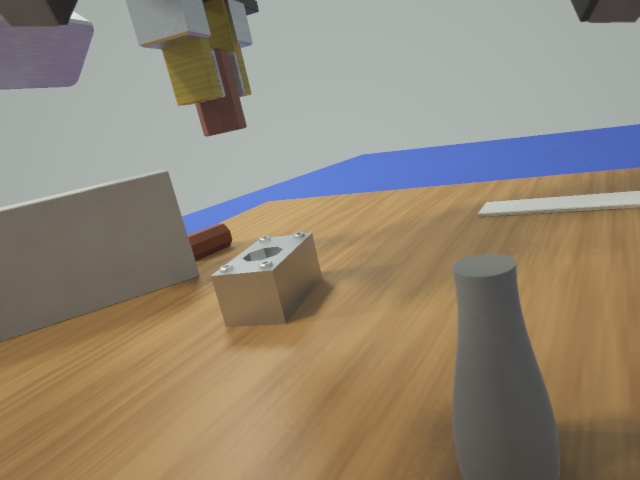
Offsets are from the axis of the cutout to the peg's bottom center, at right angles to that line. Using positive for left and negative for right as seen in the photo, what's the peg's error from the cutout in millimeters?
+2 mm

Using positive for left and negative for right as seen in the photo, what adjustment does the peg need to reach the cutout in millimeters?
-2 mm

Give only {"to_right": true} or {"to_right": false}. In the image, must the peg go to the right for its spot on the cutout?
{"to_right": true}

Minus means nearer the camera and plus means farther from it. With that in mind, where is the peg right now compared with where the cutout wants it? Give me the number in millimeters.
+7 mm

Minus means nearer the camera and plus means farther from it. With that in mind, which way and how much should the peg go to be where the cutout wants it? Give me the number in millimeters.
-7 mm

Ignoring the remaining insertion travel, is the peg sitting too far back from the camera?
Yes.
